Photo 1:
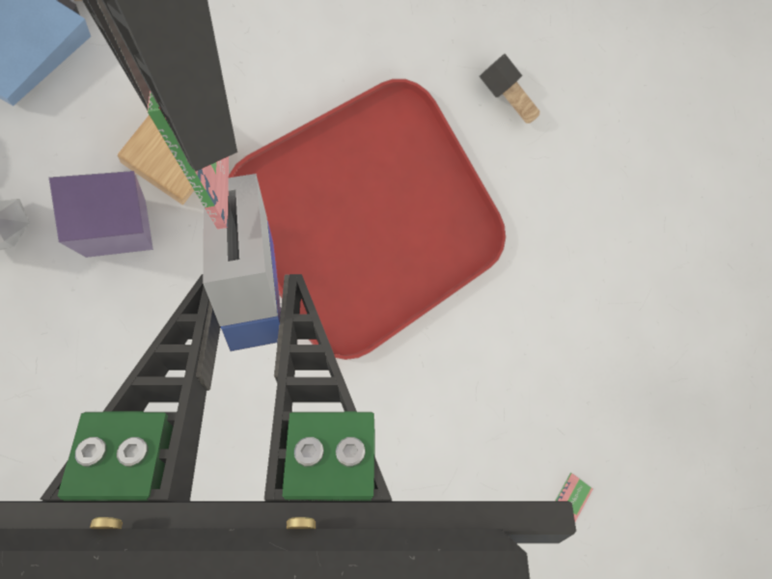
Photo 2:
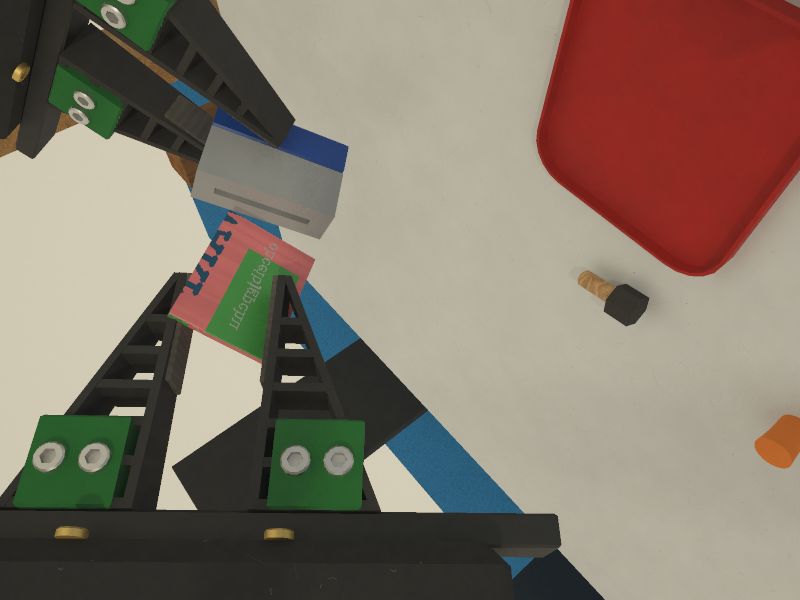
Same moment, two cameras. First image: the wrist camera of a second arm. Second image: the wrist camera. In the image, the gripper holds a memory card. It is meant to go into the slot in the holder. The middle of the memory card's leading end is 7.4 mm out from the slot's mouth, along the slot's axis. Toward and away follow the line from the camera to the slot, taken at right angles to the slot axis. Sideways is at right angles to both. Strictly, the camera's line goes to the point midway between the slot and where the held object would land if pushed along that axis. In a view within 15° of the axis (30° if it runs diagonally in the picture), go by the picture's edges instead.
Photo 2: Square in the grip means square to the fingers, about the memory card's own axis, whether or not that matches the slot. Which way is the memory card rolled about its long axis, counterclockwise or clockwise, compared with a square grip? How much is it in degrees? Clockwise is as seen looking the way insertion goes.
clockwise, 29.0 degrees
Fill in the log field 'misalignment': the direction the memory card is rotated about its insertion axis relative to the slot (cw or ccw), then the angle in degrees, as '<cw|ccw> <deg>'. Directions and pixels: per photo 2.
cw 5.7
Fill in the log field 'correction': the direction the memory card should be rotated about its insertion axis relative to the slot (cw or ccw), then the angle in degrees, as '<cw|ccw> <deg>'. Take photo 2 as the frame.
ccw 5.7
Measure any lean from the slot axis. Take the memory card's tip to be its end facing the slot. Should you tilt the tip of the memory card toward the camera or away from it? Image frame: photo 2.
toward
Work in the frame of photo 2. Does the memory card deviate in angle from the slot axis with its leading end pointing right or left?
right
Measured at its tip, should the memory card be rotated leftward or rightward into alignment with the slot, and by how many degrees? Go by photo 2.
Leftward, 10.1°
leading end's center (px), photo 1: (223, 185)
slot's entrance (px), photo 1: (231, 223)
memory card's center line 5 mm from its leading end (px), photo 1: (215, 169)
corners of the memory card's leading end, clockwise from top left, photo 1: (220, 146), (229, 145), (227, 228), (217, 229)
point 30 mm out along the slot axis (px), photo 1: (193, 99)
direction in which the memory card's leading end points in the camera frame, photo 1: [0.11, 0.51, 0.85]
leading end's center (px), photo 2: (272, 236)
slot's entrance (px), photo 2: (262, 206)
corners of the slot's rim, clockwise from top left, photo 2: (215, 187), (310, 220), (307, 224), (213, 193)
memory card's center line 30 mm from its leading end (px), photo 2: (223, 333)
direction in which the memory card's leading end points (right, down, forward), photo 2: [0.24, -0.77, 0.59]
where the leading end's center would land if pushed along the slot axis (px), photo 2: (278, 212)
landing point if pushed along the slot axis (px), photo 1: (231, 211)
